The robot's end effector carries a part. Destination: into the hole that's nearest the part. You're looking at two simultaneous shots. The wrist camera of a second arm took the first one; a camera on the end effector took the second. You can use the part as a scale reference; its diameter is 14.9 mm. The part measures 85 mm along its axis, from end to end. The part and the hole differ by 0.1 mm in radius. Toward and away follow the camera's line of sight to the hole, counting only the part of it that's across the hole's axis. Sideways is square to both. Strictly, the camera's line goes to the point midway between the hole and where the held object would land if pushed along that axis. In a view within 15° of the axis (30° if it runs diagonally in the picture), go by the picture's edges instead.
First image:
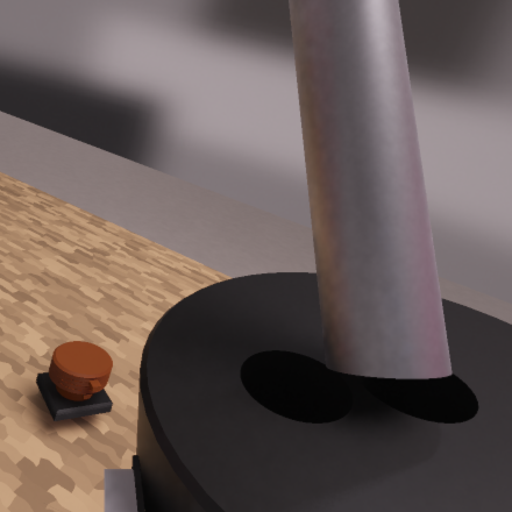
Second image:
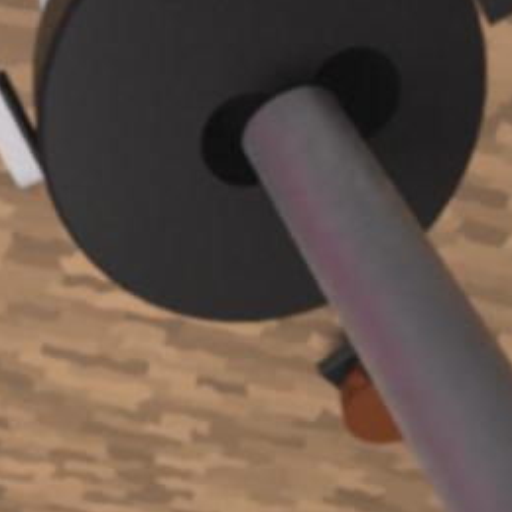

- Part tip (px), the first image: (385, 368)
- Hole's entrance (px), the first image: (413, 383)
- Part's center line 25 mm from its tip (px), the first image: (363, 192)
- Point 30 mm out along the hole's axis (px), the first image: (471, 185)
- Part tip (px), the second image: (289, 124)
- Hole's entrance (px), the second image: (249, 140)
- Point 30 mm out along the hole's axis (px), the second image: (316, 228)
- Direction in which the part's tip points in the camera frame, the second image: [-0.37, -0.77, 0.53]
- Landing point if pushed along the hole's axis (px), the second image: (281, 116)
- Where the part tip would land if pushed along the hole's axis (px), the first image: (379, 391)
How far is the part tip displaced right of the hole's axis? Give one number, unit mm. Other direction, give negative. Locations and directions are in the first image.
-3.5
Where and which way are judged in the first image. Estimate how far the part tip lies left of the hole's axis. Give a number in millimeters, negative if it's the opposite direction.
3.5
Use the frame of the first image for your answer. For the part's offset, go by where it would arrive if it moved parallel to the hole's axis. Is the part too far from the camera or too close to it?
Too close to the camera, by 4.9 mm.
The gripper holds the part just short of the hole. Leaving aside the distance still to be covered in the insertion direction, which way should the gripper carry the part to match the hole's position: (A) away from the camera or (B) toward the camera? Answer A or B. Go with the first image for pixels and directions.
A
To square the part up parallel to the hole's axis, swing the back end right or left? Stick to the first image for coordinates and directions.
Right
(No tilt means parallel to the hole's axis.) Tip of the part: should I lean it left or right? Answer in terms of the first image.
Left.
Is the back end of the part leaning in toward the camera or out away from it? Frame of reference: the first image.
away
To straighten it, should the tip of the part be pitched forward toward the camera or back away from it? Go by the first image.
The tip should be pitched back away from the camera.
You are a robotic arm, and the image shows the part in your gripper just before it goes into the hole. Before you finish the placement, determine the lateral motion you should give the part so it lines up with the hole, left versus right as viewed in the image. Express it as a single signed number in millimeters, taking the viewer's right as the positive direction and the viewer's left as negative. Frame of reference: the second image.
-4.9 mm
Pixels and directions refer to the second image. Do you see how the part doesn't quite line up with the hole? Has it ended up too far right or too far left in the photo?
It's ended up too far right.
